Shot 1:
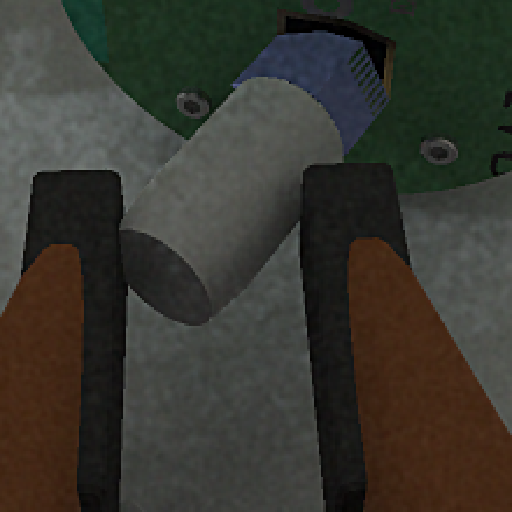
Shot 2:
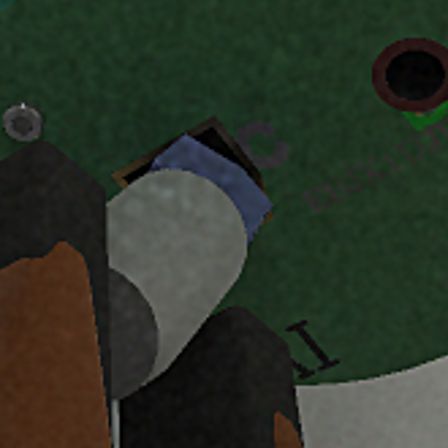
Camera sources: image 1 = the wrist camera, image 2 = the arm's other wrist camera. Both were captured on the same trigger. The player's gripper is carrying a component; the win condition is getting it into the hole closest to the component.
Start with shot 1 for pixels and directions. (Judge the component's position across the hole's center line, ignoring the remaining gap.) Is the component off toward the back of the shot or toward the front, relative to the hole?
Toward the front
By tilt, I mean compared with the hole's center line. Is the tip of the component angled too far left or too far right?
Too far right
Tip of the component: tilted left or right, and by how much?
Right by 18°
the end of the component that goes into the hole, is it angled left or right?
right
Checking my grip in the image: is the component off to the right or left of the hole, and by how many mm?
Right, 0.7 mm
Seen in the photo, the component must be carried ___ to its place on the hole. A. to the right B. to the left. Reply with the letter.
B
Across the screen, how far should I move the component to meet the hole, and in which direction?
0.7 mm to the left
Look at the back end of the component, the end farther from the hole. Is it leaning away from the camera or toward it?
Away
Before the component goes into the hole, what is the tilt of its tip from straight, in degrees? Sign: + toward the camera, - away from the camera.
+3°
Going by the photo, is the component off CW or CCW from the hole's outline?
It's off 30° CCW.
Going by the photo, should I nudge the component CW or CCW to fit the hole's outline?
Nudge it 30° CW.
